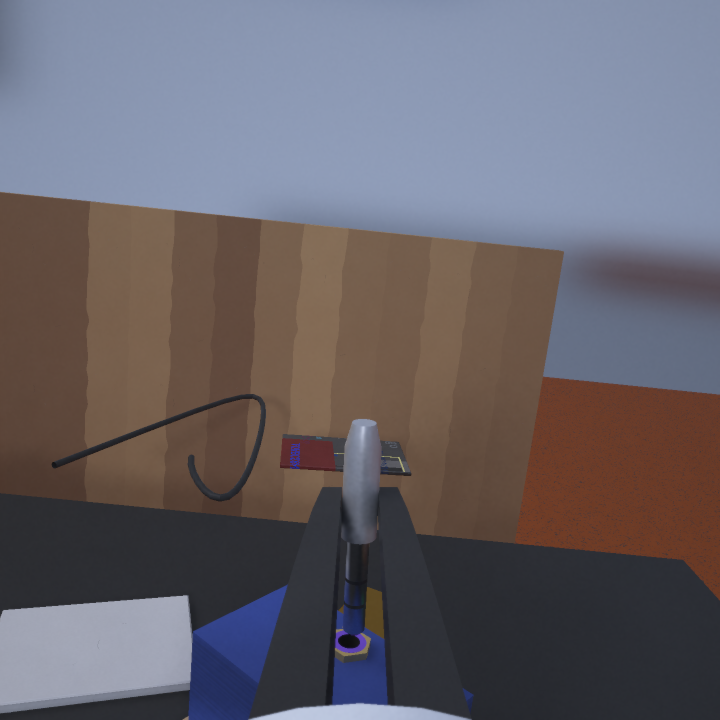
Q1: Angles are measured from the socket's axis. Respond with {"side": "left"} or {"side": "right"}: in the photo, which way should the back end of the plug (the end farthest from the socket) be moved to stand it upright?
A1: {"side": "right"}
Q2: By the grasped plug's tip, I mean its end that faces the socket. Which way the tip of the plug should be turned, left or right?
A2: It should be turned to the left.
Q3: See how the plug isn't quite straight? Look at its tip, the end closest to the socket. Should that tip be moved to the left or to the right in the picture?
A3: Left
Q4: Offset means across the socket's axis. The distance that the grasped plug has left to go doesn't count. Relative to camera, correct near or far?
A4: Far
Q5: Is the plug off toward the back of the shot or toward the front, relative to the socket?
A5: Toward the front
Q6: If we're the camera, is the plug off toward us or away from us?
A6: toward us
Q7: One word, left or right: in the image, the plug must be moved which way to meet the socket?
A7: left
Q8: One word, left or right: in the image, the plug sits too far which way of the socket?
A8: right
